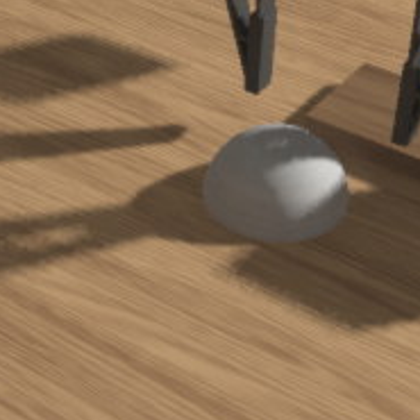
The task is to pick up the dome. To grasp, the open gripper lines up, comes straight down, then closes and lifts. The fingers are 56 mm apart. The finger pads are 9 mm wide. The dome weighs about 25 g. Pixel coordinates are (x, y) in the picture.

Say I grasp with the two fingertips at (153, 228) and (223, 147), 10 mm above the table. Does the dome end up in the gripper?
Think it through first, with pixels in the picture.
Way in: a finger hits the dome at (239, 133).
Answer: No.
